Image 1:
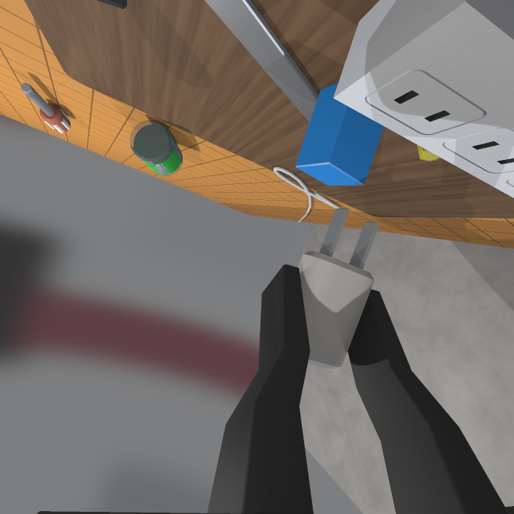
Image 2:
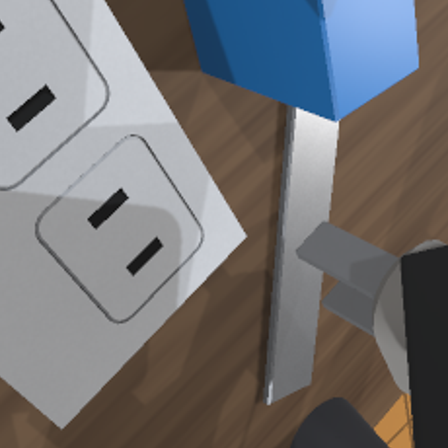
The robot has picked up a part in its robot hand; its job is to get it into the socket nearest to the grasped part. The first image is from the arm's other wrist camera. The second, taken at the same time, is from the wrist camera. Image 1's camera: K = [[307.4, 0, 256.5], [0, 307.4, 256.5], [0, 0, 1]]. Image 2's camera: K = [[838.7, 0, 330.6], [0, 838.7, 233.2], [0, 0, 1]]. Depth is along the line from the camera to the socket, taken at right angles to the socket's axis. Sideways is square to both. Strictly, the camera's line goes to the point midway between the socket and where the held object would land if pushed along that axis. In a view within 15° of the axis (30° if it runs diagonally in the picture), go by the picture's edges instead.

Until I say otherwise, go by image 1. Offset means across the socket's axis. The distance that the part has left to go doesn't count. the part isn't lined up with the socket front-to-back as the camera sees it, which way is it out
back, away from the camera

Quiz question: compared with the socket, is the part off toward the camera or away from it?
Away from it

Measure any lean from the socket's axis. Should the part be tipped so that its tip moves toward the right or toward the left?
Its tip should move toward the left.

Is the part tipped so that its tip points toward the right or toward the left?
Its tip points toward the right.

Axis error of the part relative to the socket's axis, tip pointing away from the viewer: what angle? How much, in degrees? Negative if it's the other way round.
1
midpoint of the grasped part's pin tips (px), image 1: (357, 215)
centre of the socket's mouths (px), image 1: (421, 107)
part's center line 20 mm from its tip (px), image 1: (337, 270)
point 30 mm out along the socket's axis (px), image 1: (389, 201)
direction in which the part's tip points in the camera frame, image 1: [0.35, -0.94, -0.01]
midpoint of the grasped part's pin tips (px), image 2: (322, 264)
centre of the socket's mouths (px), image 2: (127, 233)
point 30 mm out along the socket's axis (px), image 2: (243, 305)
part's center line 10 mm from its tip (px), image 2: (373, 292)
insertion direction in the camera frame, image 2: [-0.71, -0.35, 0.61]
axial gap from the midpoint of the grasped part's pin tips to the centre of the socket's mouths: 34.8 mm
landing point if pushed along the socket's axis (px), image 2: (179, 189)
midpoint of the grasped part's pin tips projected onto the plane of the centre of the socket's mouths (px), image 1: (391, 117)

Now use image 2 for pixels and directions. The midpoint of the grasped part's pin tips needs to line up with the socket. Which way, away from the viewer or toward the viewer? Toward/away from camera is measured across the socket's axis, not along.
toward

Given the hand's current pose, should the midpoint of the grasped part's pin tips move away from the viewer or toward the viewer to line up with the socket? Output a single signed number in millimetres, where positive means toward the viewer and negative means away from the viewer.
5.1
